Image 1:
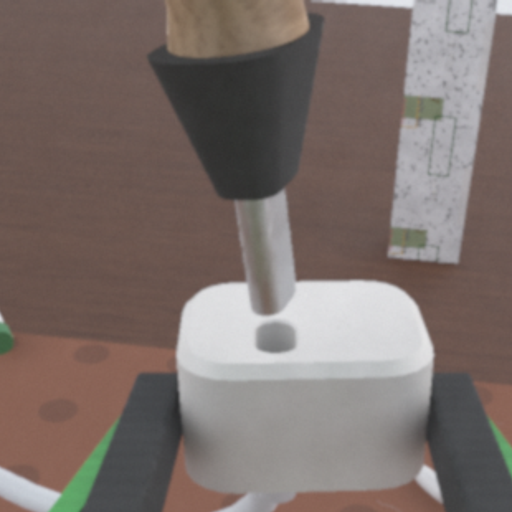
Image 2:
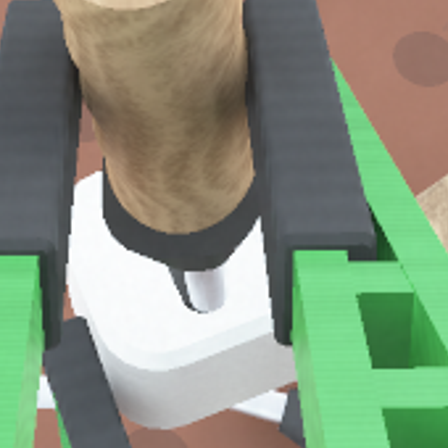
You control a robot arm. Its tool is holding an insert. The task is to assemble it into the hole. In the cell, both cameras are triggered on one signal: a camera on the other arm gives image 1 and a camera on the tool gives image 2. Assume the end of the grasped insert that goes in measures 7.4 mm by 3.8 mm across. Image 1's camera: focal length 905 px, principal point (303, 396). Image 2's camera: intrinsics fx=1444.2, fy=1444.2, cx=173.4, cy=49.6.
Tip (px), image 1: (274, 301)
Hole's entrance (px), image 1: (275, 335)
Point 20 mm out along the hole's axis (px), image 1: (273, 168)
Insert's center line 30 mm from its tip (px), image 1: (236, 15)
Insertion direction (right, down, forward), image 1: [0.00, 0.86, 0.51]
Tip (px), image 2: (208, 279)
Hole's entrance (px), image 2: (196, 276)
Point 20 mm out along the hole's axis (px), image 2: (194, 177)
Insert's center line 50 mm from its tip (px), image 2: (151, 5)
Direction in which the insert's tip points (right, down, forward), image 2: [0.10, 0.53, 0.84]
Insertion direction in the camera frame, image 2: [0.02, 0.60, 0.80]
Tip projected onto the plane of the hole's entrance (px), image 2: (209, 307)
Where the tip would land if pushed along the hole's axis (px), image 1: (274, 350)
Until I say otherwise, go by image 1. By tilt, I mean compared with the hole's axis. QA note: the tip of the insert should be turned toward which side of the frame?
Left
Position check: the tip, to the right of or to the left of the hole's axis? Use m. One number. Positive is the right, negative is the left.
0.000
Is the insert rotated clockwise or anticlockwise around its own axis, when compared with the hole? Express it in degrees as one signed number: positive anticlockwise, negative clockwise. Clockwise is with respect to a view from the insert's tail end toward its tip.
-22
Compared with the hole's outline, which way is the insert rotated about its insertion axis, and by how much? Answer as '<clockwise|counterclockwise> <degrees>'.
clockwise 22
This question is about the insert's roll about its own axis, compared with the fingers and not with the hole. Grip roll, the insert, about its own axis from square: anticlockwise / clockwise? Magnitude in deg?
Clockwise, 1°
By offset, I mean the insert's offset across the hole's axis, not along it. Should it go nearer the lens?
No
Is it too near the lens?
Yes
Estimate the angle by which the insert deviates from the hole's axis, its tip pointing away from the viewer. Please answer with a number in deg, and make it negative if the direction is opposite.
+3
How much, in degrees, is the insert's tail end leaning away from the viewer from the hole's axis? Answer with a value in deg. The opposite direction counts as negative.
-3
